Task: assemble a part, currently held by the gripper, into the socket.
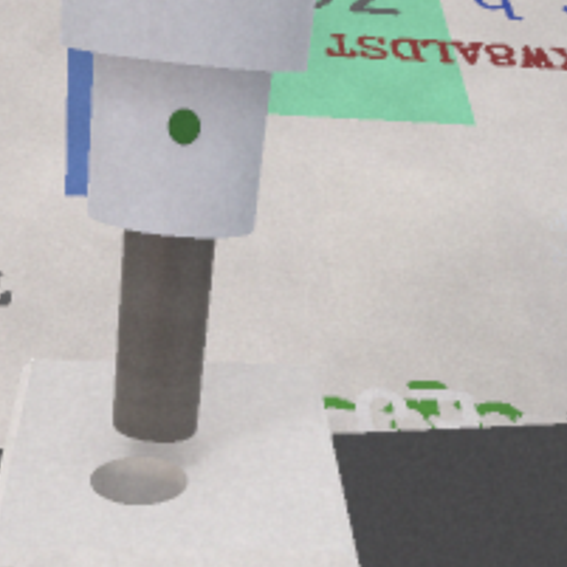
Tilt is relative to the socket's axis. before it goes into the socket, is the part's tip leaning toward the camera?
yes
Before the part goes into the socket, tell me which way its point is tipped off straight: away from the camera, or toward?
Toward
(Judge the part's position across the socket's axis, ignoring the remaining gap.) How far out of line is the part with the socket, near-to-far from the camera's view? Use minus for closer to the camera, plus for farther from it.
+3.3 mm
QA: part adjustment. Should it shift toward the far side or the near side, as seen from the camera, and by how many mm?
Near side, 3.3 mm
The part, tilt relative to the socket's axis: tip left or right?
Left
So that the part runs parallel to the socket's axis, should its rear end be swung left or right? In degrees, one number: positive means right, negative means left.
-4.5
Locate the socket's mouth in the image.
[139, 480]
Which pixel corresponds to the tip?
[154, 428]
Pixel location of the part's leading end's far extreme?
[153, 415]
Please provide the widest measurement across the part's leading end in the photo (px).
85
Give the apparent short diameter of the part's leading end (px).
27
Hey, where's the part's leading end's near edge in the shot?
[155, 443]
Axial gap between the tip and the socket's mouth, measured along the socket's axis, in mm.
2.5 mm
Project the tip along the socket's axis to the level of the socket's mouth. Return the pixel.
[154, 458]
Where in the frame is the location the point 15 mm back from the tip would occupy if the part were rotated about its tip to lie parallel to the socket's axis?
[154, 221]
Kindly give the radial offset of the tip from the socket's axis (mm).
3.5
